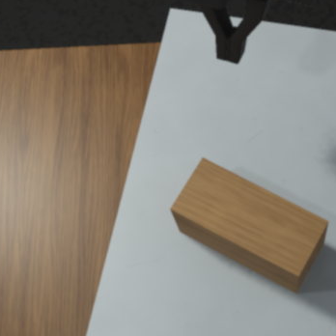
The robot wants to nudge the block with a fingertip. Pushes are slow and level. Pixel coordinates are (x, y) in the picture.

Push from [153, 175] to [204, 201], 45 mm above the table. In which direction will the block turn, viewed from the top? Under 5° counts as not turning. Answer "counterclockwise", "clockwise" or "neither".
neither
